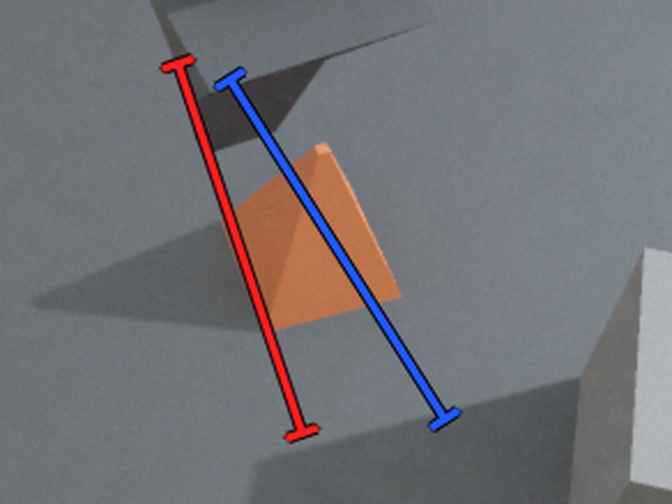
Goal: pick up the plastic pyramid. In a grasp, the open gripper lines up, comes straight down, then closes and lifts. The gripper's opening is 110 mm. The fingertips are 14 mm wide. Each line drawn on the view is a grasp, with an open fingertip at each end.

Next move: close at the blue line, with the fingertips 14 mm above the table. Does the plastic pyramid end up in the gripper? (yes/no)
yes
